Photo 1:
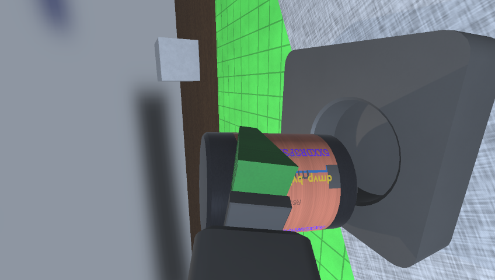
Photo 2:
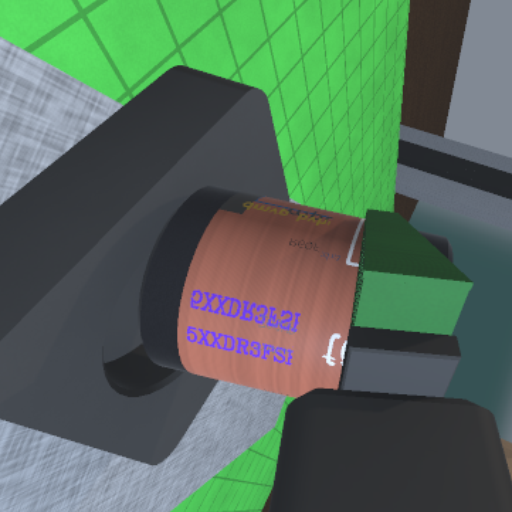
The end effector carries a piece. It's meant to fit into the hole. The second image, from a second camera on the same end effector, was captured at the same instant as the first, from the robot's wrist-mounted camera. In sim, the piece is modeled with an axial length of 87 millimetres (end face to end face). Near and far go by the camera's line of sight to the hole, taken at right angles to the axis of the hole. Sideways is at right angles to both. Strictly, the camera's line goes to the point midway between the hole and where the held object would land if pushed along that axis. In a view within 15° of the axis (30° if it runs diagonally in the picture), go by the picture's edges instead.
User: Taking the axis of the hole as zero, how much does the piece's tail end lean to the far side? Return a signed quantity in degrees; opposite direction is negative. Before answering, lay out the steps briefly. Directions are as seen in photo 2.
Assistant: If it were straight, the piece would be seen about 58° from end-on
It's seen about 66° from end-on
Its tail end leans 66 - 58 = 8° to the far side, so its leading end points to the near side
Answer: 8
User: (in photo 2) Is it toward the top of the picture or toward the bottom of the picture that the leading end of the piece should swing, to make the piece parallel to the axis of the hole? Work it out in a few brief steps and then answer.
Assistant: Leading end at [192, 272]
50 mm back along its center line: [328, 303]
If it were straight, that would be at [318, 324]
The difference has a component of 24.7 px toward the top of the picture
At about 2.97 px/mm, that's 24.7 / 2.97 = 8.3 mm
Its tail end leans asin(8.3 / 50) = 10° that way, so its leading end points toward the bottom of the picture
Answer: Up
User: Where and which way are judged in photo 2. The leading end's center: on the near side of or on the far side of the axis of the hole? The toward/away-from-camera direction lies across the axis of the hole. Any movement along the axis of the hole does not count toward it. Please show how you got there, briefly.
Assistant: Photo 2: leading end at [192, 272], hole at [185, 305]
Photo 1: leading end at [326, 179], hole at [345, 151]
Let g be the gap along the axis, d the offset away from photo 2's camera, and s the offset downward in photo 2
s ≈ -12.0 mm
In photo 2 it looks -3.3 mm out along the axis: 0.86 g + 0.51 d + 0.02 s = -3.3
In photo 1 it looks 17.4 mm across the axis (down is positive): -0.99 d + 0.15 s = 17.4
Solving: g = 7.9 mm, d = -19.4 mm
Answer: Near side
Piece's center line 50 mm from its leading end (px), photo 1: [259, 182]
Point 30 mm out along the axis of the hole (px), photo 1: [310, 157]
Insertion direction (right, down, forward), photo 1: [0.90, -0.10, 0.42]
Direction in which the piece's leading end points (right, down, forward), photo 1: [0.96, 0.01, 0.26]
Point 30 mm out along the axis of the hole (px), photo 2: [250, 334]
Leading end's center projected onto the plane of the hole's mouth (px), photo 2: [174, 265]
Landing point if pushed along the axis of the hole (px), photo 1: [334, 177]
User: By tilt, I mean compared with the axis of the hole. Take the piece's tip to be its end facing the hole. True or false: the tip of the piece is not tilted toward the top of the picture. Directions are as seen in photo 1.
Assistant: True
